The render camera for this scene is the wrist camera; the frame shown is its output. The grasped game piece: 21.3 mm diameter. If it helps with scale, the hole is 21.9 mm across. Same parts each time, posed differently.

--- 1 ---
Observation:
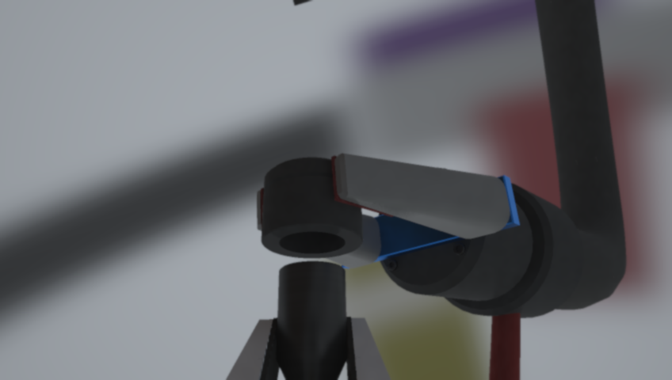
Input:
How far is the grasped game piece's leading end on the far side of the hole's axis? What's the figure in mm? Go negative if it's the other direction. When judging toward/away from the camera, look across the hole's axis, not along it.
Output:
0.0
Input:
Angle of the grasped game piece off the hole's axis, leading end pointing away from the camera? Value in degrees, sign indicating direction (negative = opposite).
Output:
0

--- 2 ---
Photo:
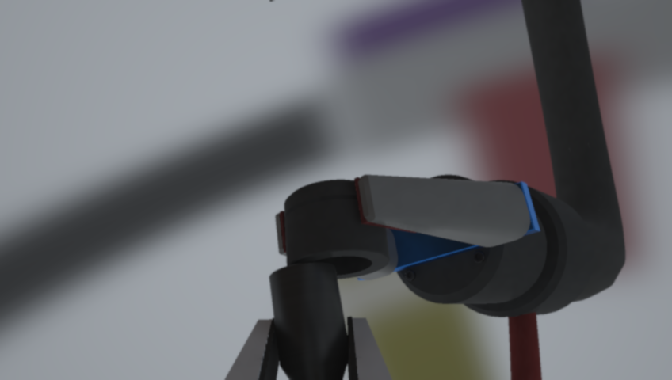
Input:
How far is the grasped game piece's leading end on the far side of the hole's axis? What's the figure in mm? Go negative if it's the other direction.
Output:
-1.3
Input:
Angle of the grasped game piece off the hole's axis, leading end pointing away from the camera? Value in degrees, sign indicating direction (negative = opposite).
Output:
-1

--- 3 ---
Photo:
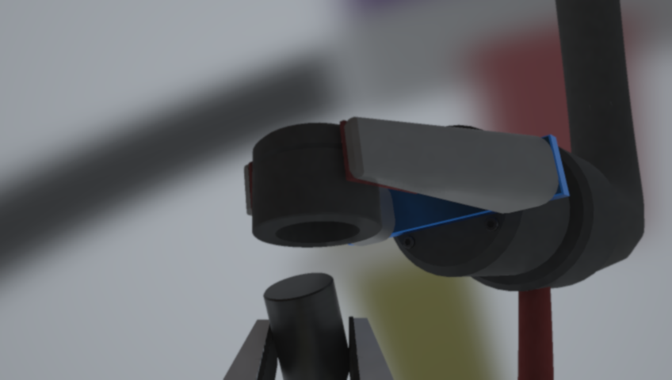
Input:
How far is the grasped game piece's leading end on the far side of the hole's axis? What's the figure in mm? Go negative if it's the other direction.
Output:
23.9
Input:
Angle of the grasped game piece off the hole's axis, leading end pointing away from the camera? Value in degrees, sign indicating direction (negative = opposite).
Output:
-27

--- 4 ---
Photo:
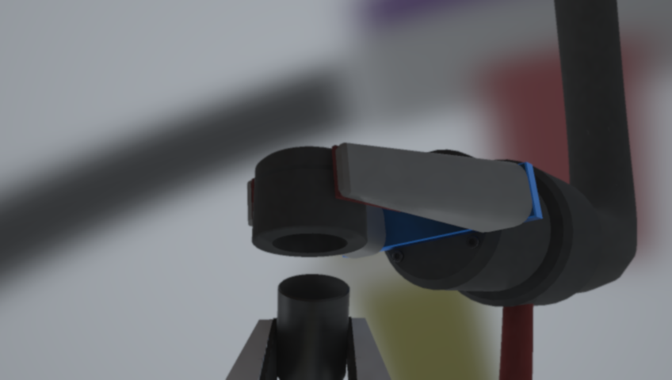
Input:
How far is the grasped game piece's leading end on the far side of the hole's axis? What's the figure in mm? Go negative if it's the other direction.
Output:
6.9
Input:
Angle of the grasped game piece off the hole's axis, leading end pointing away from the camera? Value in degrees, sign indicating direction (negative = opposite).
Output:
-32

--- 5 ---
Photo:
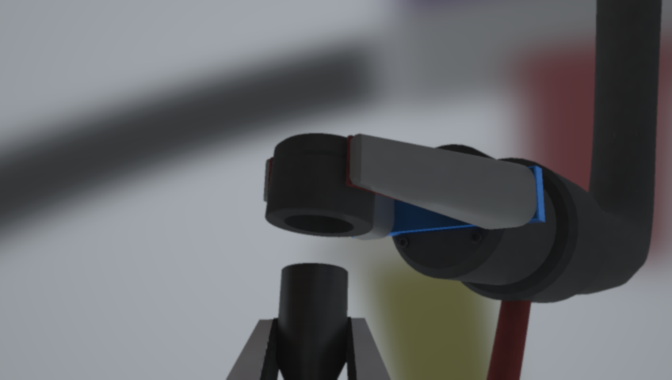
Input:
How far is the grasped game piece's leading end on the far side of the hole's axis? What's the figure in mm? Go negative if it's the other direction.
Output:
9.5
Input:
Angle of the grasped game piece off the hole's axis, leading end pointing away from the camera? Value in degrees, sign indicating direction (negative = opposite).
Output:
4
